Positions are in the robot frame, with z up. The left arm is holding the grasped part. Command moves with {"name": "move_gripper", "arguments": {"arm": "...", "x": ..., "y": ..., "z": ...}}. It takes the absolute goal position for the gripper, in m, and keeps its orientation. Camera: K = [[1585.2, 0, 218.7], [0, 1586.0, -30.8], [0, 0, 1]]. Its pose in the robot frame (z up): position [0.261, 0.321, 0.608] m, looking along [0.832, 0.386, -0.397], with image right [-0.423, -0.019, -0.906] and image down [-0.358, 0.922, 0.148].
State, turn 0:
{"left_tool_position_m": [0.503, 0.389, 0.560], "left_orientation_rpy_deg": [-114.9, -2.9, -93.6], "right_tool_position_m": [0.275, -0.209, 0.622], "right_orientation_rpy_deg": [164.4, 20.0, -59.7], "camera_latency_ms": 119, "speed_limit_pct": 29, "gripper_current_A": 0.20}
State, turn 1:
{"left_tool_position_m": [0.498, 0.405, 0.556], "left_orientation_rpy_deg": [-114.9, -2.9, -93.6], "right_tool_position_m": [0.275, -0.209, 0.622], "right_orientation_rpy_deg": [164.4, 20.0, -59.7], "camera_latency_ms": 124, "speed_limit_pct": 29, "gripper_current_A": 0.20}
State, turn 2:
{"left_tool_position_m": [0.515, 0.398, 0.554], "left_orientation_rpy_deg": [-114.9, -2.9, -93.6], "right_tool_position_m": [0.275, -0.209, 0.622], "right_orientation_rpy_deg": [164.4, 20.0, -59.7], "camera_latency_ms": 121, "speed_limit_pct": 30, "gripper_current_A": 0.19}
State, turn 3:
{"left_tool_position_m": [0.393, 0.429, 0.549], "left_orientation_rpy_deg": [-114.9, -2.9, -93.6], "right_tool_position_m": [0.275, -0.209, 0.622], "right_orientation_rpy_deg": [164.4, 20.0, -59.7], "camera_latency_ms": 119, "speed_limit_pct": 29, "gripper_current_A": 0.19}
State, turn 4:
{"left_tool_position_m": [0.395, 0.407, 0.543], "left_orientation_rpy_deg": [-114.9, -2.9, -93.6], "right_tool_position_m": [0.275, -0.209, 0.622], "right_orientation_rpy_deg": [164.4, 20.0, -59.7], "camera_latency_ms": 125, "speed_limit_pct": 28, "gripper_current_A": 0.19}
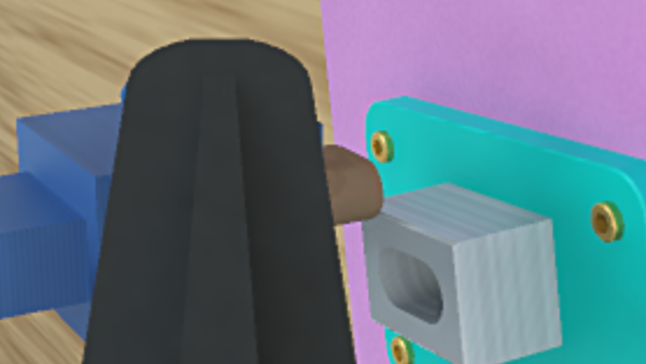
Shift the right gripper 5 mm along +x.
{"name": "move_gripper", "arguments": {"arm": "right", "x": 0.280, "y": -0.209, "z": 0.622}}
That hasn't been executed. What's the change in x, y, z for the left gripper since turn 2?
[-0.120, 0.009, -0.011]
